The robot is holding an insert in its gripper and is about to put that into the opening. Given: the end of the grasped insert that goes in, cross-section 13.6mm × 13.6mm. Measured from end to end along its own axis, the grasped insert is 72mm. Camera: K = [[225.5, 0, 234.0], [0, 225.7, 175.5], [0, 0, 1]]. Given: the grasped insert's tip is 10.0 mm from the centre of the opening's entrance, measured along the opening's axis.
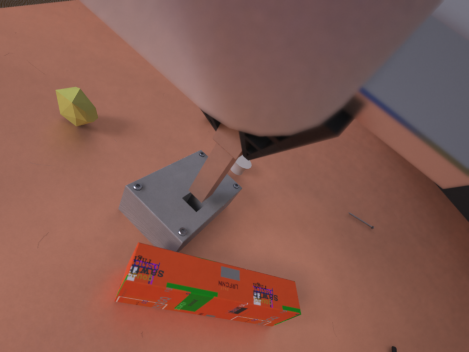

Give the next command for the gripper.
It's lined up and straight, so guide it straight in.
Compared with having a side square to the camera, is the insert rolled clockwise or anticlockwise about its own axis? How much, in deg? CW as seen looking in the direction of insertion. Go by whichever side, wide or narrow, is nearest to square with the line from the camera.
16° clockwise
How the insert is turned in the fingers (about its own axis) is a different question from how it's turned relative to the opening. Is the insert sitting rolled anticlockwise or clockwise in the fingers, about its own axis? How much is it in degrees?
0°
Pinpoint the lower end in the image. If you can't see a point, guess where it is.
[200, 192]
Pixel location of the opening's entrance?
[195, 200]
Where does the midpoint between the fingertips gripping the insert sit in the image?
[234, 143]
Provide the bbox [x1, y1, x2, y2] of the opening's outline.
[181, 189, 208, 212]
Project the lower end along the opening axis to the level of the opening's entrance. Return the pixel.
[195, 200]
